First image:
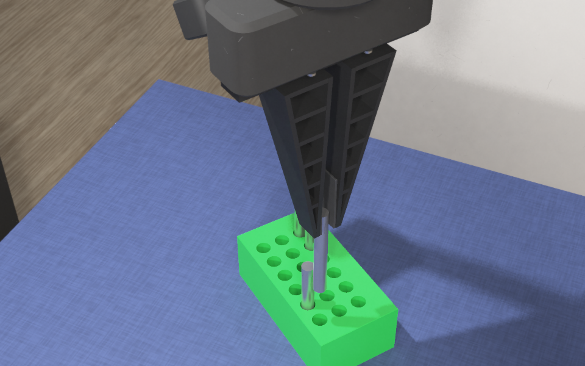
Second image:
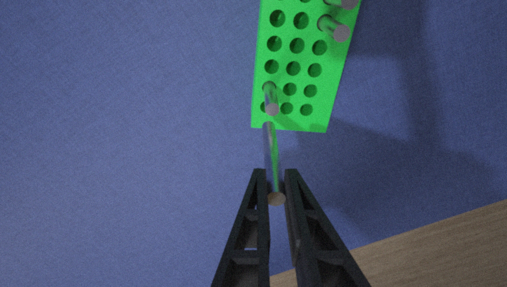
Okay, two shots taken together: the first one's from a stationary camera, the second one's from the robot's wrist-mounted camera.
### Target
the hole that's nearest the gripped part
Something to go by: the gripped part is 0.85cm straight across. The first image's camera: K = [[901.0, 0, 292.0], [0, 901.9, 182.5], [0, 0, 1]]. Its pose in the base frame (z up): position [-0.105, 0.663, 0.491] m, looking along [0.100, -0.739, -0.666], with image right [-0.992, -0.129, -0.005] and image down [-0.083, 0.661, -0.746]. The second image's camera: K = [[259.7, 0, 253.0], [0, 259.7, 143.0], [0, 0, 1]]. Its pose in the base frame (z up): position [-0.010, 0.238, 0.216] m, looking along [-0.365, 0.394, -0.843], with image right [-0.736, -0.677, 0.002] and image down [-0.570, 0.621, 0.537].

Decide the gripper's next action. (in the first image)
It's lined up and straight, so slide it straight in.
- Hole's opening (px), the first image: (319, 319)
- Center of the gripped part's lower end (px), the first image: (319, 287)
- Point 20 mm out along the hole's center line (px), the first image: (320, 299)
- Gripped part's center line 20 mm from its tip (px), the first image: (320, 265)
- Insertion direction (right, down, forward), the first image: [0.00, 0.75, 0.67]
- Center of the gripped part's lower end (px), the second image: (268, 126)
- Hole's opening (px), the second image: (266, 106)
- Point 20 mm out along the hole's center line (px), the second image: (268, 119)
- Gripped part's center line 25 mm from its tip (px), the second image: (270, 148)
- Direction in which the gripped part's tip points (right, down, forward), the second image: [0.00, -0.54, 0.84]
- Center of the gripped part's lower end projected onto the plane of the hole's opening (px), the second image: (266, 106)
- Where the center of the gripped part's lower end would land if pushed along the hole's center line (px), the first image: (319, 319)
